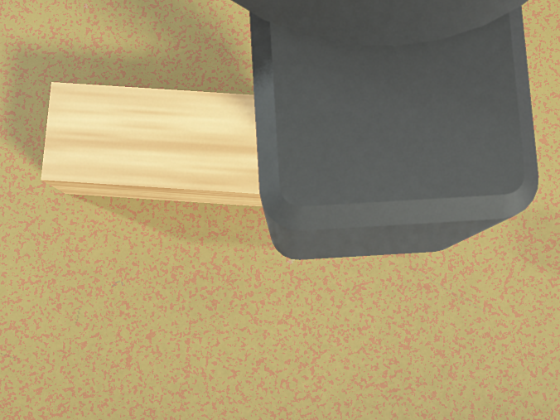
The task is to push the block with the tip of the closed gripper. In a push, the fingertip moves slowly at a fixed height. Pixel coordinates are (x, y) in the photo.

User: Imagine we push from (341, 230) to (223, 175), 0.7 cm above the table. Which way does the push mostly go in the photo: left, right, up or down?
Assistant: left

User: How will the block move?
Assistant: It slides along with almost no turn.
